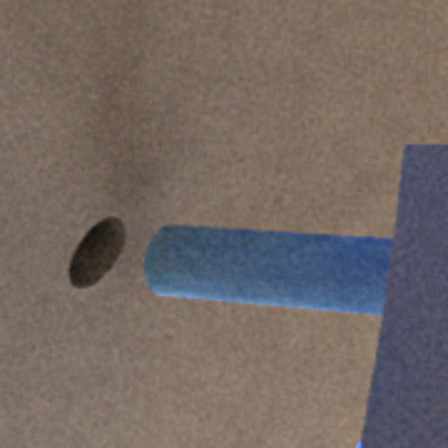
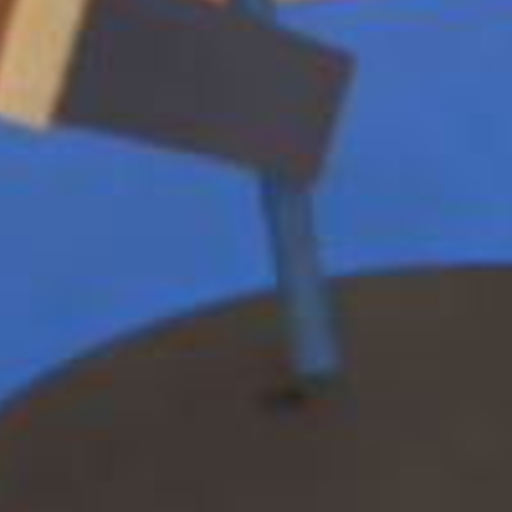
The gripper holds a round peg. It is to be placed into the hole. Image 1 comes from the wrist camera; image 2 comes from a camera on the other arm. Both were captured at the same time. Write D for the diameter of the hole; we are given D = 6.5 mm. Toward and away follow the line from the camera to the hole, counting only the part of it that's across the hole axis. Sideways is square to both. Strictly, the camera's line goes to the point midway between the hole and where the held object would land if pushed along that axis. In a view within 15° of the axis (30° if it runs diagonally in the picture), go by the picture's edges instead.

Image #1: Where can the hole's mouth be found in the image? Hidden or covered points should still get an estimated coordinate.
(97, 252)
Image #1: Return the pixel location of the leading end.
(168, 260)
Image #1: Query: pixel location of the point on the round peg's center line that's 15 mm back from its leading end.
(309, 270)
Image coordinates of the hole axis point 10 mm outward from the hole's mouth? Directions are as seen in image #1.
(187, 306)
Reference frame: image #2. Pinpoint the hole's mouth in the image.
(279, 400)
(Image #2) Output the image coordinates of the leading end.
(315, 371)
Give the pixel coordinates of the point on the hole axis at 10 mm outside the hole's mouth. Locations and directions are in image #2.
(268, 330)
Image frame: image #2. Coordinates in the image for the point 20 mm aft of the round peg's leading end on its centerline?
(288, 216)
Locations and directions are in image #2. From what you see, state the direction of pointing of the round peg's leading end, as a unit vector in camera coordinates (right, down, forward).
[0.17, 0.98, 0.11]
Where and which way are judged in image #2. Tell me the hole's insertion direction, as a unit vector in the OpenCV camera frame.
[0.12, 0.86, 0.49]
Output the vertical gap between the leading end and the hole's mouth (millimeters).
4
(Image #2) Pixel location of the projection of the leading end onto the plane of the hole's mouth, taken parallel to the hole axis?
(319, 395)
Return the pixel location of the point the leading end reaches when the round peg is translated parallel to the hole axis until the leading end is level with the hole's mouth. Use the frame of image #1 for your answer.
(137, 242)
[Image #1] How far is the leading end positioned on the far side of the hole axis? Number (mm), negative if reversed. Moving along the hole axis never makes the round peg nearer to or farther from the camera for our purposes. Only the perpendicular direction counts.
5
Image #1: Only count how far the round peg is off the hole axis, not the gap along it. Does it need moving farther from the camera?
No.
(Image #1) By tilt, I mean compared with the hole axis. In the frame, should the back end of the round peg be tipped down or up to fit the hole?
down
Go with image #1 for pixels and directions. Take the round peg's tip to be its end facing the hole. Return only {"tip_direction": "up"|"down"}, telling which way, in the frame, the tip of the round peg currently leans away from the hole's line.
{"tip_direction": "down"}
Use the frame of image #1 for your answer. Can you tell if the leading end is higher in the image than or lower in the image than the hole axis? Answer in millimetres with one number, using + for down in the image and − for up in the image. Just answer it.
-2
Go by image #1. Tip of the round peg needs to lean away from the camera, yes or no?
No
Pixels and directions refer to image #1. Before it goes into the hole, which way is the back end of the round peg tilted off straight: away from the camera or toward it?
The back end is tilted 14° toward the camera.
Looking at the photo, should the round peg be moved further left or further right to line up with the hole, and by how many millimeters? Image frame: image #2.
Further left, 5 mm
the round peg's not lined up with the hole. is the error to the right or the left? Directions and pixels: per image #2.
to the right
